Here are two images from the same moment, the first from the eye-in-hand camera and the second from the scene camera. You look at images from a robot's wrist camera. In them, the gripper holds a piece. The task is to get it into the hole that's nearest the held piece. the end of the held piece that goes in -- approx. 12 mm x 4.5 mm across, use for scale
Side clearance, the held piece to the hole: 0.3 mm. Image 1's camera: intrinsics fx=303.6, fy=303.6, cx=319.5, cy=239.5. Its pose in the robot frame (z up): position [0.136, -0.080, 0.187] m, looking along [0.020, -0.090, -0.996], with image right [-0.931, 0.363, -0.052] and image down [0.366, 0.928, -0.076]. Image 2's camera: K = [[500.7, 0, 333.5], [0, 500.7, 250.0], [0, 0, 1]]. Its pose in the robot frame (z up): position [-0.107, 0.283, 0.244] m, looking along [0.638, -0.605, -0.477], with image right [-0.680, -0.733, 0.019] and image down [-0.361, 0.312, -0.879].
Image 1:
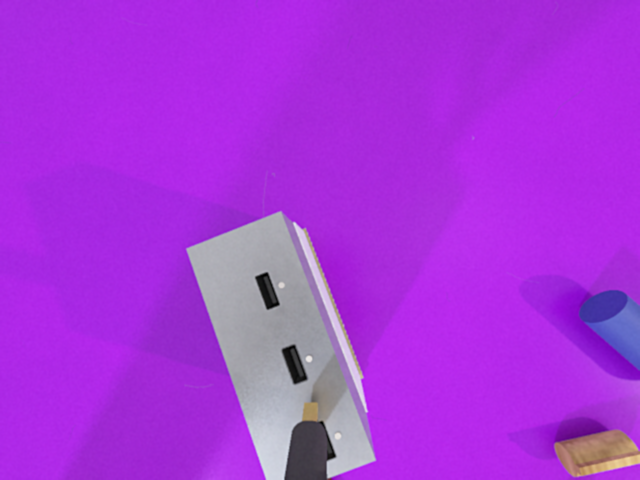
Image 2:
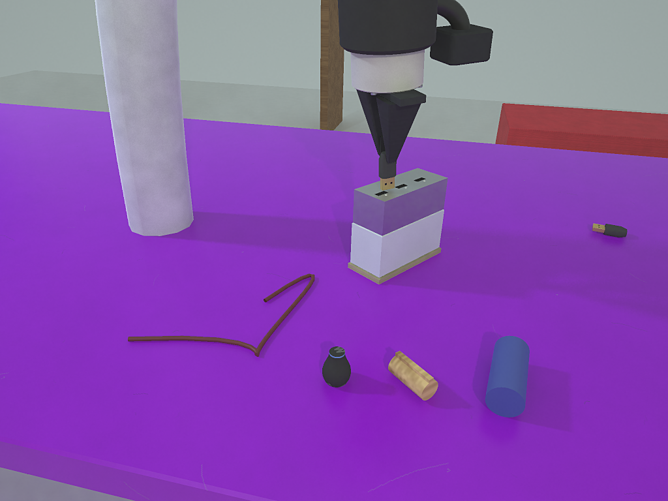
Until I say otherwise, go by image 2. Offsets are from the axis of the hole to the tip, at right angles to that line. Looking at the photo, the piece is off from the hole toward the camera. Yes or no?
No
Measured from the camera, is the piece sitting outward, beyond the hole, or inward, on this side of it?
Outward
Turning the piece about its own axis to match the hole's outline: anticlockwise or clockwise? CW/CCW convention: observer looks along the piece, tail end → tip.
Anticlockwise
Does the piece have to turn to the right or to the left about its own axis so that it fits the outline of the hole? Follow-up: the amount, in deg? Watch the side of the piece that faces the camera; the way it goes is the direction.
22° right
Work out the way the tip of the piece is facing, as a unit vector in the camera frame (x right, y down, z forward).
[0.05, 0.84, 0.54]
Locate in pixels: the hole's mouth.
[381, 193]
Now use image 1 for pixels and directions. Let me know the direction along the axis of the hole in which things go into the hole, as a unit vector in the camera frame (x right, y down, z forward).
[0.05, 0.08, 1.00]
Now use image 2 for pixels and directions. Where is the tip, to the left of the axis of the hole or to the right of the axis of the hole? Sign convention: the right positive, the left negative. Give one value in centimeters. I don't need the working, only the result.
0.5
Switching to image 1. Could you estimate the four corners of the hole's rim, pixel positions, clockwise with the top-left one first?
[308, 425], [323, 419], [336, 457], [322, 462]
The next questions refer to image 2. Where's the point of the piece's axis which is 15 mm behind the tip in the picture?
[387, 172]
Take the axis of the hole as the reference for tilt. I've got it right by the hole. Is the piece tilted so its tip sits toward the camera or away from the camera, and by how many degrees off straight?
Tip away from the camera, 4°
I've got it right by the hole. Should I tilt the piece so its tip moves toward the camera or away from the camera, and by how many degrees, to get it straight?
Tip toward the camera, 4°
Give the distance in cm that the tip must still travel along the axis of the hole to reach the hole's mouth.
0.2 cm
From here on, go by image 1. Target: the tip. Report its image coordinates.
[310, 420]
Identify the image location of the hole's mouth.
[322, 441]
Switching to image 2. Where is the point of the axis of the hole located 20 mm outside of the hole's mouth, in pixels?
[382, 171]
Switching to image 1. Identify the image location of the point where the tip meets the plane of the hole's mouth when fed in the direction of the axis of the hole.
[311, 416]
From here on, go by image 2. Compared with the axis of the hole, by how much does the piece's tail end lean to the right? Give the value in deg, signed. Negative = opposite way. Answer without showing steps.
-4
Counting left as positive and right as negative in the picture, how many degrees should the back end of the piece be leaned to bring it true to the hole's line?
-4°
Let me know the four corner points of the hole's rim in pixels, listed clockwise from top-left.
[374, 194], [384, 190], [388, 192], [378, 196]
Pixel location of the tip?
[387, 188]
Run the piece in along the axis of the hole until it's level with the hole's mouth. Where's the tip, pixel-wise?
[387, 190]
